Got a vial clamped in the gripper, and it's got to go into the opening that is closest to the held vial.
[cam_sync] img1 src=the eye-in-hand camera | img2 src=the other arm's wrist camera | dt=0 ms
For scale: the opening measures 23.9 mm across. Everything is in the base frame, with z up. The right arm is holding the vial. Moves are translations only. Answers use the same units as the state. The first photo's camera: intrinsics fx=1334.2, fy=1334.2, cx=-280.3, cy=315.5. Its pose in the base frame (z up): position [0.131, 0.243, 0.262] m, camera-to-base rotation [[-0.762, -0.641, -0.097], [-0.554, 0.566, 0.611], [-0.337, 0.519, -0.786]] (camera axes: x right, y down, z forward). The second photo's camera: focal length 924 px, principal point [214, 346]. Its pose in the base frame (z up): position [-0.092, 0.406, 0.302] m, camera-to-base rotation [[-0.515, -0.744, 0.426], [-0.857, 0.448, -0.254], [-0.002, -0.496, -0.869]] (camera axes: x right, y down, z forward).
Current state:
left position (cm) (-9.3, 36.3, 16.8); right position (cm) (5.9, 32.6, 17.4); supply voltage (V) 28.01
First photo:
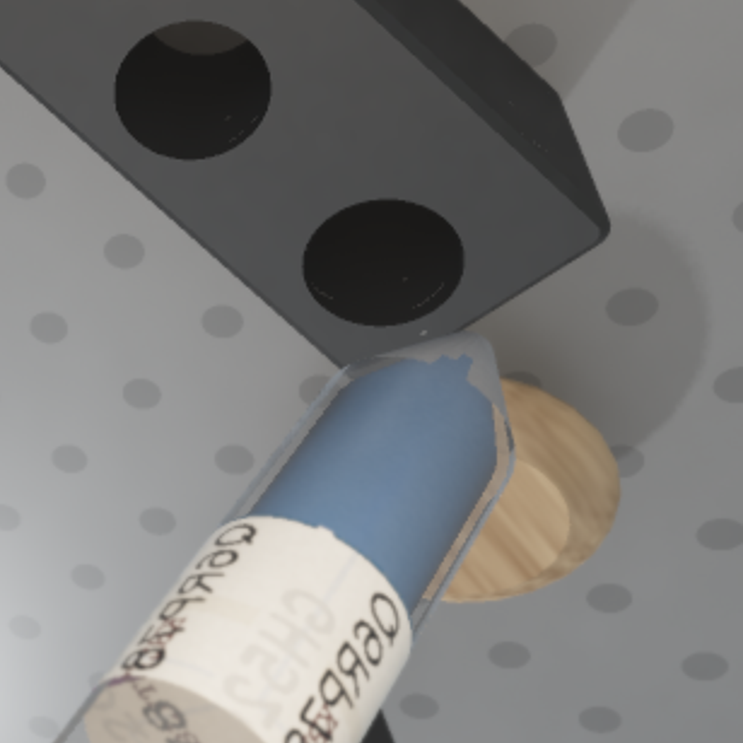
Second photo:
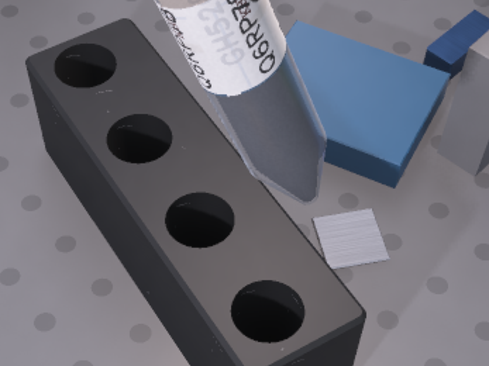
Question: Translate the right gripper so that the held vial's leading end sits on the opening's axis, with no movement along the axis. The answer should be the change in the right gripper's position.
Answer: (-0.4, 1.4, 0.0)
